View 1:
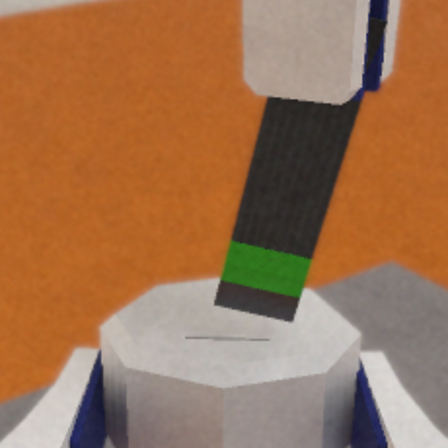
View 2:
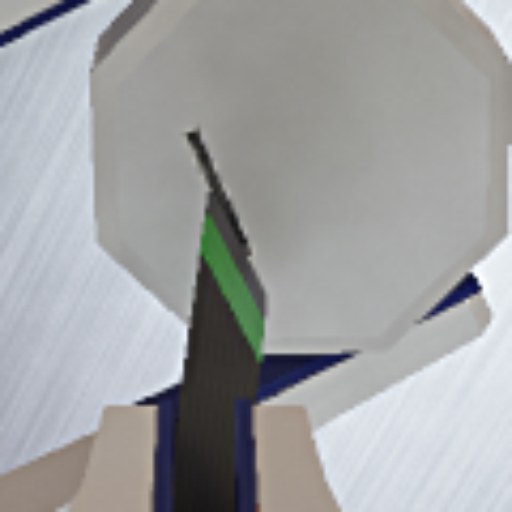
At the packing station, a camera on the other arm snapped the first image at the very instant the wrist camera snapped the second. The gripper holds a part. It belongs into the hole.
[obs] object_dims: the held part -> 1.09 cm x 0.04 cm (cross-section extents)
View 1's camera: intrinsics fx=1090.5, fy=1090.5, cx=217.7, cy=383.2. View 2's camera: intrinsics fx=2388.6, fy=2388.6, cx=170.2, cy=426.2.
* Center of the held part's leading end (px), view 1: (253, 313)
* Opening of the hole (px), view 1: (227, 337)
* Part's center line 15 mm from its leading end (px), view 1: (281, 215)
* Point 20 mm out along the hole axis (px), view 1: (228, 193)
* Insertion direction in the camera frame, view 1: [0.00, 0.90, 0.44]
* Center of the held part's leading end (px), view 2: (238, 244)
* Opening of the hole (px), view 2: (219, 195)
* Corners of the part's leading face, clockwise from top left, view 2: (208, 191), (213, 189), (267, 295), (262, 296)
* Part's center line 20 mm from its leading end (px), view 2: (221, 383)
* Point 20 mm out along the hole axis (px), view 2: (220, 262)
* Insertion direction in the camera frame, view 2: [0.02, -0.34, 0.94]
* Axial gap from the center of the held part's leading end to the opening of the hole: 0.4 cm
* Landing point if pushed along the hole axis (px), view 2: (237, 232)
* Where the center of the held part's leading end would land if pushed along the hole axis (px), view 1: (252, 337)
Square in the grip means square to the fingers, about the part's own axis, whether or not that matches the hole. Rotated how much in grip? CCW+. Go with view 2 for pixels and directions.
+25.0°
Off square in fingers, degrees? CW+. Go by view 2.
-25.0°
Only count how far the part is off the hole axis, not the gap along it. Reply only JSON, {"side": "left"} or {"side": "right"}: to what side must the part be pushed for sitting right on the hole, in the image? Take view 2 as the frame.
{"side": "left"}
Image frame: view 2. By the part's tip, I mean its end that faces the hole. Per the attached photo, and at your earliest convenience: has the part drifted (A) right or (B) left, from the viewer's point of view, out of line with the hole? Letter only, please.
A
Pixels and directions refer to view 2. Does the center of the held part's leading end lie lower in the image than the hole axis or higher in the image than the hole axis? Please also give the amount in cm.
Lower, 0.3 cm
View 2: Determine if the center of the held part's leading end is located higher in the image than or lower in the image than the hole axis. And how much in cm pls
Lower, 0.3 cm
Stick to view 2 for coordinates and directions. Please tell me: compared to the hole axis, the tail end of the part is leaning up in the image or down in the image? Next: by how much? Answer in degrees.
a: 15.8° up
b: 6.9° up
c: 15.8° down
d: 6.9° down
c
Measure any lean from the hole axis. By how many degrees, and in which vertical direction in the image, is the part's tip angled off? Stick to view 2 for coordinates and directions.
15.8° up
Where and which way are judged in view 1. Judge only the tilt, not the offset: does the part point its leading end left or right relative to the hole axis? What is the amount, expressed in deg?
Left, 12.4°
